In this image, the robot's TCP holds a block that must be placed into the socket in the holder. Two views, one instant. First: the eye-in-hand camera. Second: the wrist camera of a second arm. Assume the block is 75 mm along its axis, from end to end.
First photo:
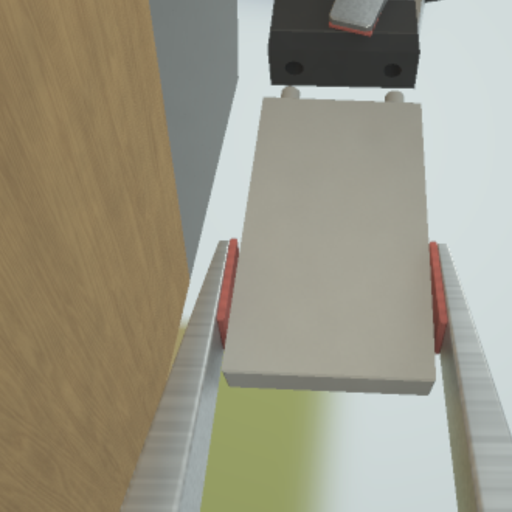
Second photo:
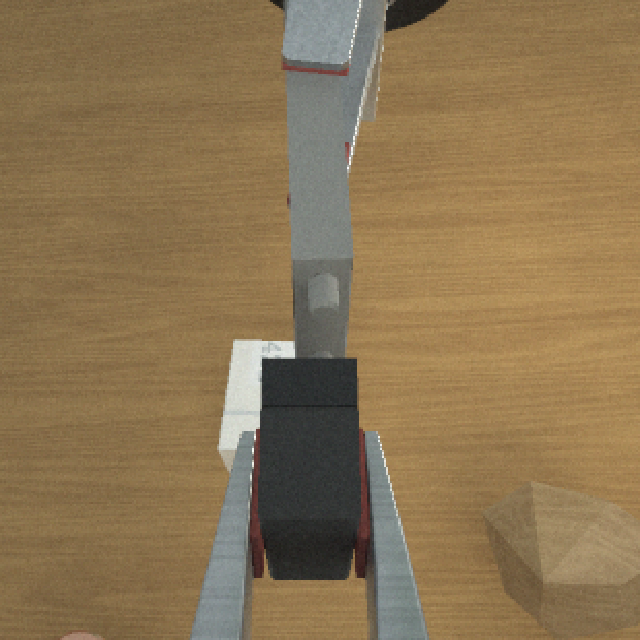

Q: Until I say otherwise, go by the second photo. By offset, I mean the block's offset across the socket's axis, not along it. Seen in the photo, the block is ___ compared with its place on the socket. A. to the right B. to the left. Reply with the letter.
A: A

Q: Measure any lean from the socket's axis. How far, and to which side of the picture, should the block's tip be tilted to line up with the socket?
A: 2° to the left

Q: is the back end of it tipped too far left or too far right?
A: left

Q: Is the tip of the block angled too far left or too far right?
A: Too far right
